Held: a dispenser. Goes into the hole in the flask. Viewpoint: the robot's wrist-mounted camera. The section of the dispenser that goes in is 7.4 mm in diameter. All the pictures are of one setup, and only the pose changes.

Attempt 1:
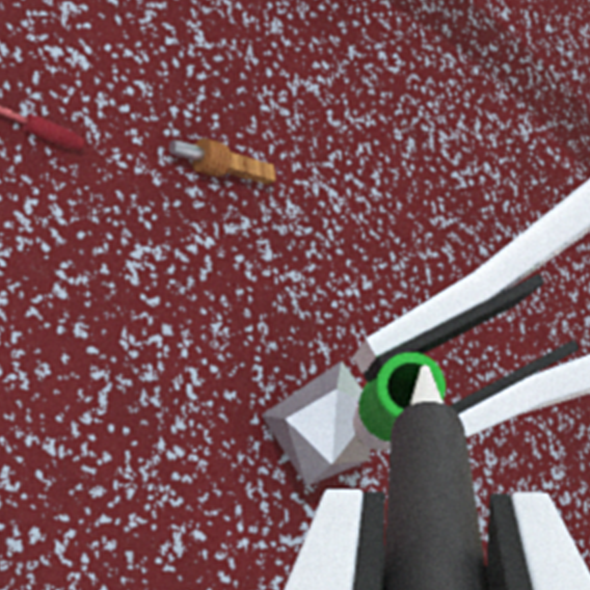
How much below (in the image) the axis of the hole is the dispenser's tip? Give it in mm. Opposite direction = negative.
-2.7
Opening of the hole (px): (411, 386)
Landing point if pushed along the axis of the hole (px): (423, 371)
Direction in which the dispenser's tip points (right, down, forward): [-0.03, -0.32, 0.95]

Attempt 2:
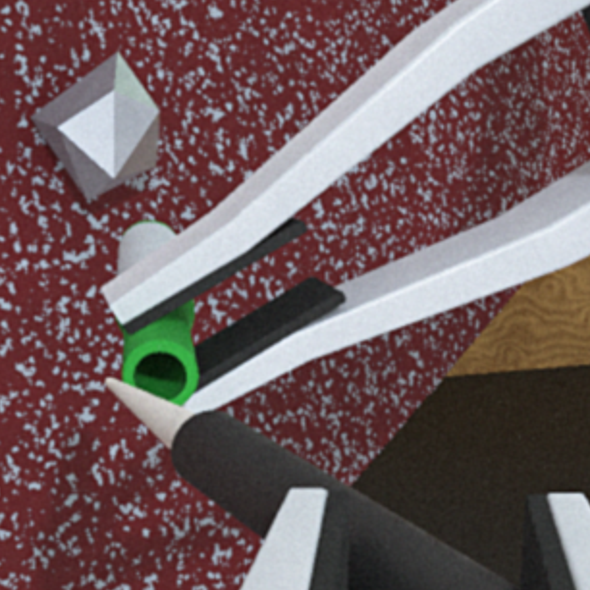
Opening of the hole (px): (160, 376)
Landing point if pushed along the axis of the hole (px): (109, 378)
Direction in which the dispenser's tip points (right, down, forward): [-0.58, -0.28, 0.77]

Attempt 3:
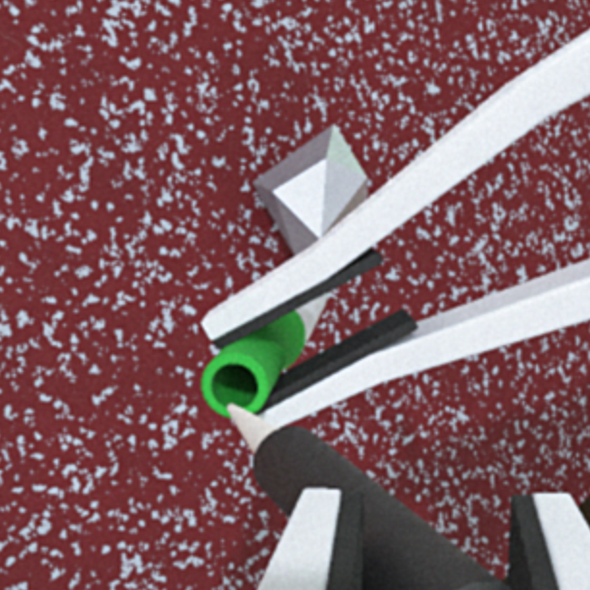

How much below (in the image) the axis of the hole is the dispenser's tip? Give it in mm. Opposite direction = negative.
0.6
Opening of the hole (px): (234, 386)
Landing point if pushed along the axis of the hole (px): (243, 389)
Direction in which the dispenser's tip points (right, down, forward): [-0.38, -0.24, 0.89]

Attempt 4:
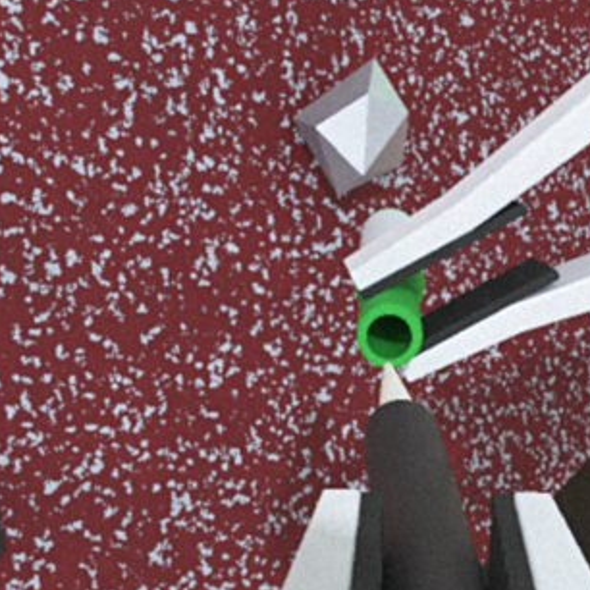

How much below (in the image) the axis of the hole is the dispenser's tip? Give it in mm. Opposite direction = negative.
1.8
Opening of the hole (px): (389, 336)
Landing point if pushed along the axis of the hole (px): (388, 346)
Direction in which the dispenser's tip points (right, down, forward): [-0.10, -0.33, 0.94]

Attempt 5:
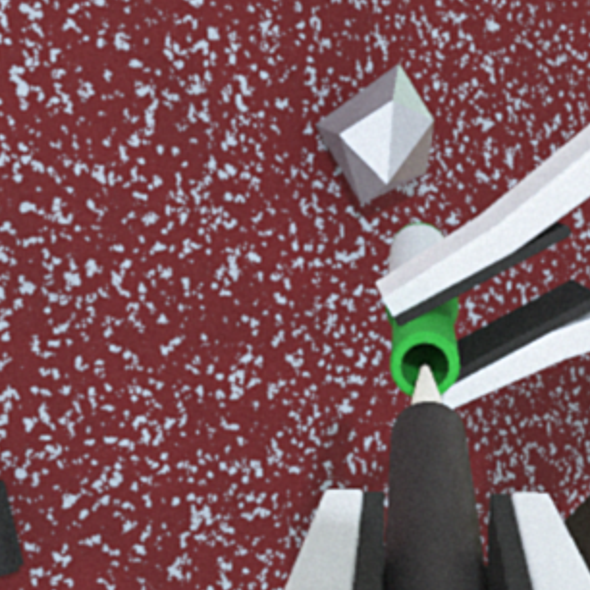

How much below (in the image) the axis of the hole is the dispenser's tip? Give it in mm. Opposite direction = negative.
0.0
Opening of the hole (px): (424, 366)
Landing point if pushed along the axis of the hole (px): (424, 366)
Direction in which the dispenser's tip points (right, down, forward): [-0.03, -0.32, 0.95]
